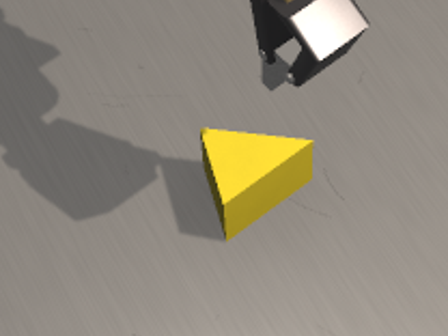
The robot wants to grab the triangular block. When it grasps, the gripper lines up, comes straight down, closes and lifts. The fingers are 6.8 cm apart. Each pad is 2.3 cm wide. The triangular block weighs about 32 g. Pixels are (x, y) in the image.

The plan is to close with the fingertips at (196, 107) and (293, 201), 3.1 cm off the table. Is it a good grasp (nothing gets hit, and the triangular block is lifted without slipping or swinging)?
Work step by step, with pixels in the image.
Way in: clear.
The fingers overlap it by 0.4 cm from their tips.
Width at the pads: 3.8 cm
Once gripped, the pads press on it head-on.
Weight: about 32 g
Center of mass: (246, 177), 0.4 cm horizontally from the middle of where it's gripped
The pads can hold that.
Answer: Yes
